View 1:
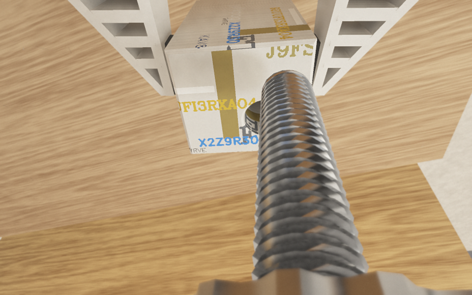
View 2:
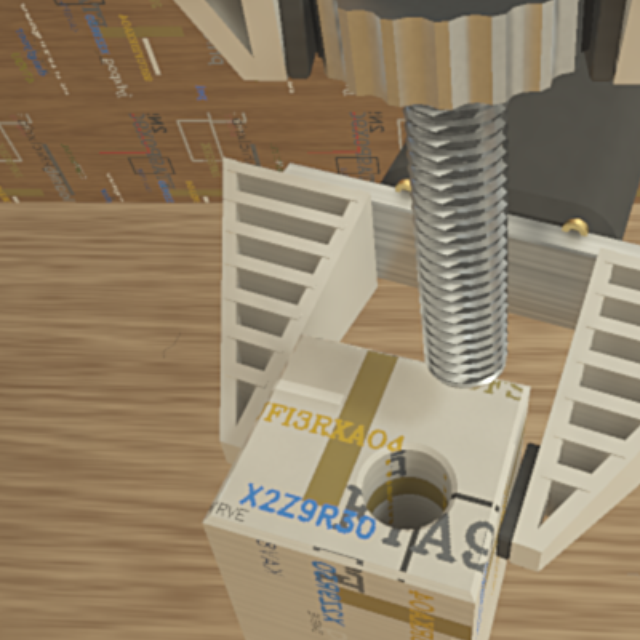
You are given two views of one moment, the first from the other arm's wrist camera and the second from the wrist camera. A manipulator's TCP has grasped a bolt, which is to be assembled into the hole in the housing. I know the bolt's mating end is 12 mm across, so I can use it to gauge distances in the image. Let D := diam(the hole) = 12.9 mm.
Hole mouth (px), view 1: (264, 119)
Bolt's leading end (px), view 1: (286, 93)
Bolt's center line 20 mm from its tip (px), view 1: (292, 144)
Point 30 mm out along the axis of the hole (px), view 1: (273, 196)
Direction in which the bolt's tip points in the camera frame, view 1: [0.10, -0.61, 0.79]
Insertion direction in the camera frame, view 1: [0.02, -0.64, 0.77]
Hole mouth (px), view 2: (406, 485)
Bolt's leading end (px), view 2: (466, 359)
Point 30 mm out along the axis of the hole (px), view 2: (402, 350)
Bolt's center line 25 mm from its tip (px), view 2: (460, 222)
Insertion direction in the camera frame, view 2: [0.02, 0.72, 0.69]
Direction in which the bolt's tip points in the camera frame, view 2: [0.08, 0.76, 0.64]
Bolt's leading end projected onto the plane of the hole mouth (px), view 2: (463, 408)
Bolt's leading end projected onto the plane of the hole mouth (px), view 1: (280, 71)
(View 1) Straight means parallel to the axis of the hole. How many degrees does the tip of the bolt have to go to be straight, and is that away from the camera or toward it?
3°, toward the camera
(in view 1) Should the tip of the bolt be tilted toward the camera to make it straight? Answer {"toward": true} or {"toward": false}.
{"toward": true}
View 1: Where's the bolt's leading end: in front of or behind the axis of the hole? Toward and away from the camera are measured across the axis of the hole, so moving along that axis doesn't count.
In front
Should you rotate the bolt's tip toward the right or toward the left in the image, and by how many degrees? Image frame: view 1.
Toward the left, 4°
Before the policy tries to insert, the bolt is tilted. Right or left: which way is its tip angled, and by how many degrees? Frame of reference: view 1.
Right, 4 degrees
